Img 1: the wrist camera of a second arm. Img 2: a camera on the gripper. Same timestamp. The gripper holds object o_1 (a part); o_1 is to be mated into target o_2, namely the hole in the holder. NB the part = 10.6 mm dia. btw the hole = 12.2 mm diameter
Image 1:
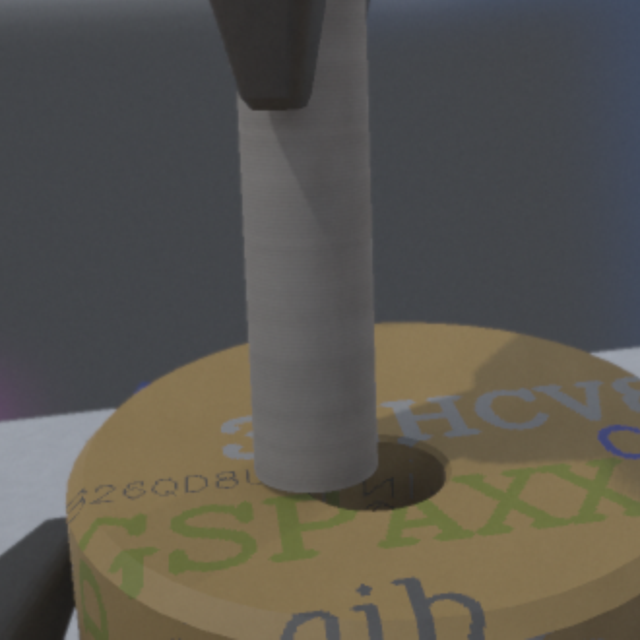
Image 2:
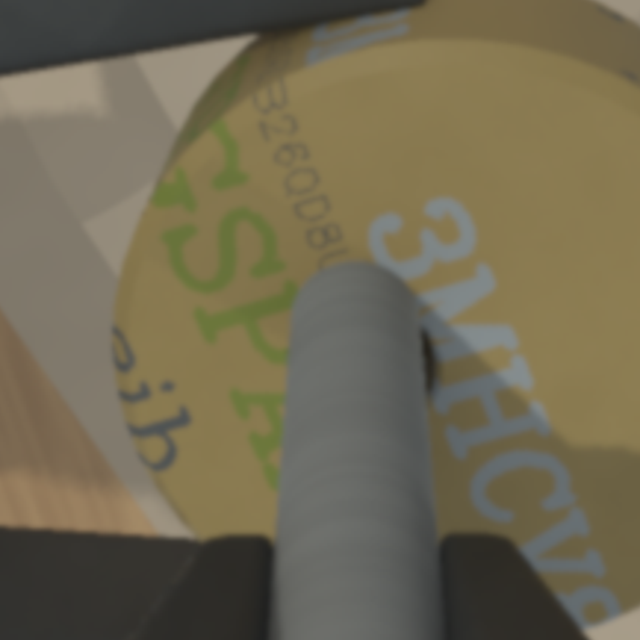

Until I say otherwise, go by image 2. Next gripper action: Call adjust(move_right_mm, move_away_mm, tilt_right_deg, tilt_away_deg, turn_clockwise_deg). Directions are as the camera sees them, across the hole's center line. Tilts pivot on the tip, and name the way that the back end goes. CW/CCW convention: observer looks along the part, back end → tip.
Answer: adjust(1.3, 4.9, -4, 1, 0)
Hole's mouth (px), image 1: (375, 470)
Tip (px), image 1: (316, 465)
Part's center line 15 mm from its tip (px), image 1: (310, 296)
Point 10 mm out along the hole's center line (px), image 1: (372, 361)
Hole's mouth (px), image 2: (363, 369)
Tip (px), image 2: (355, 319)
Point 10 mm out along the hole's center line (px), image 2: (355, 437)
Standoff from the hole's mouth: 0 mm
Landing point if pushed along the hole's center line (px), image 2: (355, 316)
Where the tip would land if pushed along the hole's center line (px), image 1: (316, 470)

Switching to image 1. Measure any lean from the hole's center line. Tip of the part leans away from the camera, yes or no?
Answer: No

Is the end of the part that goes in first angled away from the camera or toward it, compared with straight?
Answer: toward
